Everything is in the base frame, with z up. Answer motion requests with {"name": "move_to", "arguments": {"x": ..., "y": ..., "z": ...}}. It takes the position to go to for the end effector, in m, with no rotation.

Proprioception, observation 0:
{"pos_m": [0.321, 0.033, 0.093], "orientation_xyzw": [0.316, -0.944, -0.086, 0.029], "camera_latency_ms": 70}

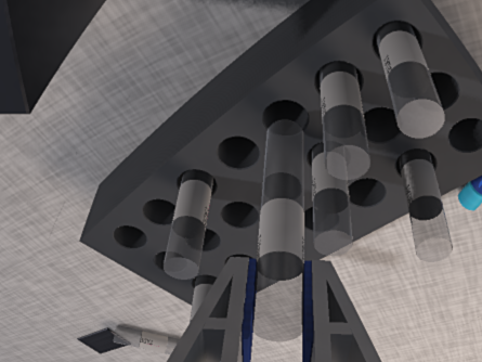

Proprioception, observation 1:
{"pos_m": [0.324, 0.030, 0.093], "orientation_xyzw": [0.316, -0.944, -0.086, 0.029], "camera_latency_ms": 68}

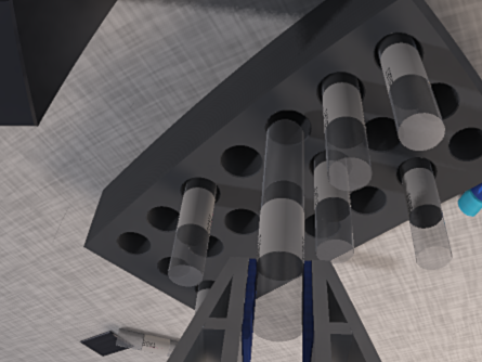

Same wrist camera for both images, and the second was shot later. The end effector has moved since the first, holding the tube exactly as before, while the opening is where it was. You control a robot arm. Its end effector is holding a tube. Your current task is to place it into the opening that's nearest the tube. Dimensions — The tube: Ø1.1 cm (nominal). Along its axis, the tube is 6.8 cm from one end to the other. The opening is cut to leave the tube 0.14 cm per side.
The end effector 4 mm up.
{"name": "move_to", "arguments": {"x": 0.324, "y": 0.030, "z": 0.097}}
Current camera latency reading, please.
68 ms
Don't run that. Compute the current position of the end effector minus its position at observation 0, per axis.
[0.003, -0.003, 0.000]
